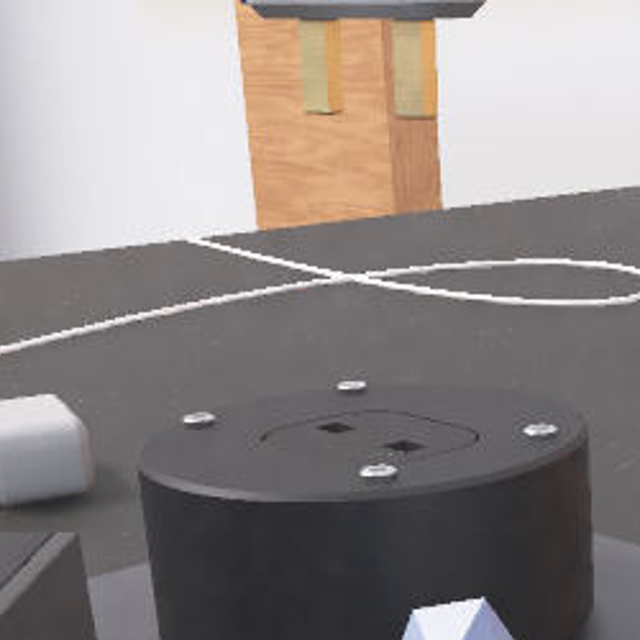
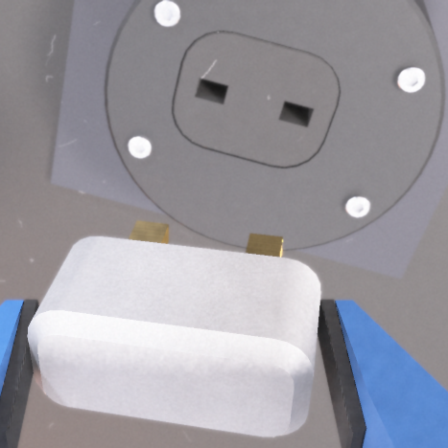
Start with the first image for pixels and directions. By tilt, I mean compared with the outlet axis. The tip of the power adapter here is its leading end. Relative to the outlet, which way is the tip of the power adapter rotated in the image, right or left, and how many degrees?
Left, 2 degrees

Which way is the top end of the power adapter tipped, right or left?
It's tipped right.

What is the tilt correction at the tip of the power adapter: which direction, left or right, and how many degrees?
Right, 2°

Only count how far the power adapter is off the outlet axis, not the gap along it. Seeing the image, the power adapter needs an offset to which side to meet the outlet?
The left

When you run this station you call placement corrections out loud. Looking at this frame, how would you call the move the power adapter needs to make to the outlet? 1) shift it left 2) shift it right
1
